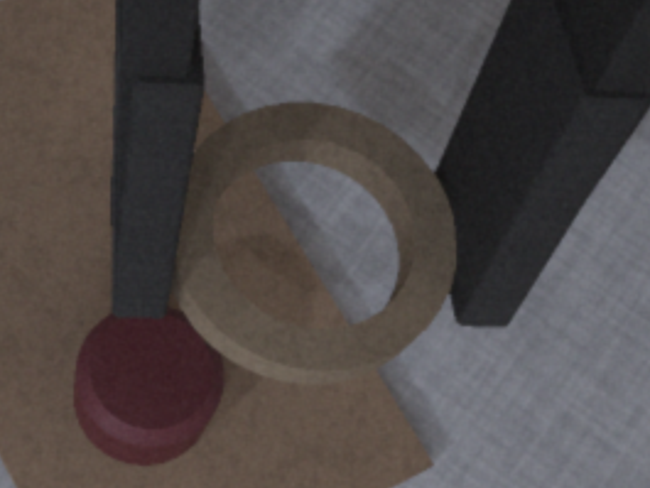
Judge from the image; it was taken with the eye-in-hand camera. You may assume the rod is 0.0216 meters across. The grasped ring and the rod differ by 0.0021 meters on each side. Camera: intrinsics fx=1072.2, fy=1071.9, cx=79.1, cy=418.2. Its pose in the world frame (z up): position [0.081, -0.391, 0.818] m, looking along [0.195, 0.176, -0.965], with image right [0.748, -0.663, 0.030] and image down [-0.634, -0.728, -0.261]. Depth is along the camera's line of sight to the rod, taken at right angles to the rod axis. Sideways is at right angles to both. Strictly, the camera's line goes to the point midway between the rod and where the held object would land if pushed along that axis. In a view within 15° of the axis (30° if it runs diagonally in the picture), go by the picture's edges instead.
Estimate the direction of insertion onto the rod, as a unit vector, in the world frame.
[0.00, 0.00, -1.00]

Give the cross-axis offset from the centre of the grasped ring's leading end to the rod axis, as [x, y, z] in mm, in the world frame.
[-21.0, 3.9, 0.0]

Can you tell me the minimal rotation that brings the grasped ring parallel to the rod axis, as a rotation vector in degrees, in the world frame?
[-2, -1, 0]

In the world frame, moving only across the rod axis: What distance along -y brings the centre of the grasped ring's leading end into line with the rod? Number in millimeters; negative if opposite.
-3.9

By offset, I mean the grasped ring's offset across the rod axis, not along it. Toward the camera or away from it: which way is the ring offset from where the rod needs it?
Away

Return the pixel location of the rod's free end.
[151, 369]

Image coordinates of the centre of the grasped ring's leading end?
[301, 250]

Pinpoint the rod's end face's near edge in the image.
[126, 423]

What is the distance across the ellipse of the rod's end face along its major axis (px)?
123

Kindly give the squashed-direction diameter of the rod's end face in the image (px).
116

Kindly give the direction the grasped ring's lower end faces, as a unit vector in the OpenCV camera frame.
[-0.07, 0.26, 0.96]

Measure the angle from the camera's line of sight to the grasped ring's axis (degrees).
28

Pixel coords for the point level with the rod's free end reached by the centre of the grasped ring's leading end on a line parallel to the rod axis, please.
[275, 298]
